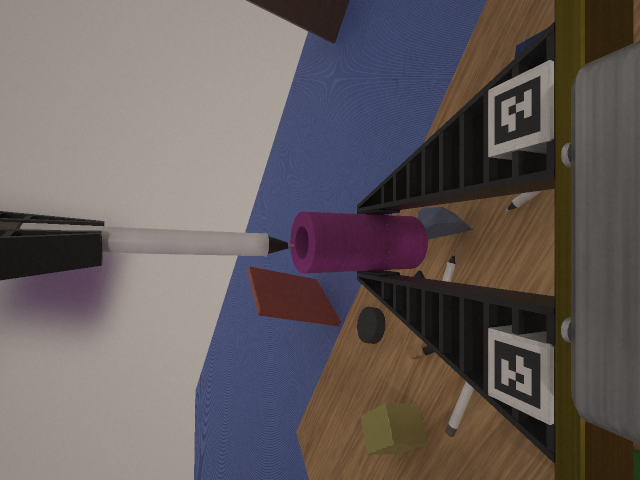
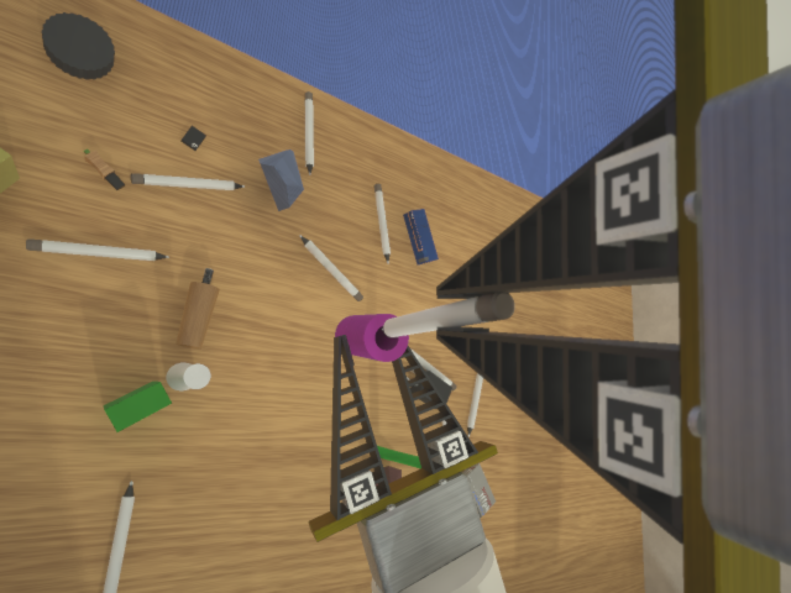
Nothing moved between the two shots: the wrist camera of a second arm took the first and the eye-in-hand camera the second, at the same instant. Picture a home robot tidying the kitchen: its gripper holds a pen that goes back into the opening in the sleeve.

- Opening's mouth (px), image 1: (301, 242)
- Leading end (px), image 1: (293, 245)
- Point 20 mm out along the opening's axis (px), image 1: (253, 242)
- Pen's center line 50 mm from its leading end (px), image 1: (162, 241)
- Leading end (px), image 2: (383, 329)
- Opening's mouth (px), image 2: (386, 337)
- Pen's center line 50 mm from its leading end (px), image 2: (428, 320)
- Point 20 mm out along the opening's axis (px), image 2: (402, 339)
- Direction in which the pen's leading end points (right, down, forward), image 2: [-0.40, 0.14, 0.90]
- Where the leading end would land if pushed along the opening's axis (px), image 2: (382, 329)
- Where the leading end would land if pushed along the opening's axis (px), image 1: (297, 245)
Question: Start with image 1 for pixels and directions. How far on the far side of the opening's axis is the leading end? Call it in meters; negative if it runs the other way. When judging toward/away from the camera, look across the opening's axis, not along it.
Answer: 0.0048
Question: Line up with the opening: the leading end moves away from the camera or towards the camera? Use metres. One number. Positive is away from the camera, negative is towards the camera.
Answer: -0.0048
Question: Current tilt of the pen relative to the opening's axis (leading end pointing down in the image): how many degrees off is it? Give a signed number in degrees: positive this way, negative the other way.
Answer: 2
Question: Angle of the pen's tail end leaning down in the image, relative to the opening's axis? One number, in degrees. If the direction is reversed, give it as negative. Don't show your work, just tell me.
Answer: -2
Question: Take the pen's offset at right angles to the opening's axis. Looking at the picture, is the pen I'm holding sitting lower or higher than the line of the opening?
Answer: lower
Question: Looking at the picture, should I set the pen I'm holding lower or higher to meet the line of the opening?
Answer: higher
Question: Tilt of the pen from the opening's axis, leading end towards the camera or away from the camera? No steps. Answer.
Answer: Towards
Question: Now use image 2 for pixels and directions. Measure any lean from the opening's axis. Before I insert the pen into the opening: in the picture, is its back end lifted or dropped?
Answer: Lifted
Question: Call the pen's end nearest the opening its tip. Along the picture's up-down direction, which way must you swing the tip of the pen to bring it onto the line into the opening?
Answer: Upward
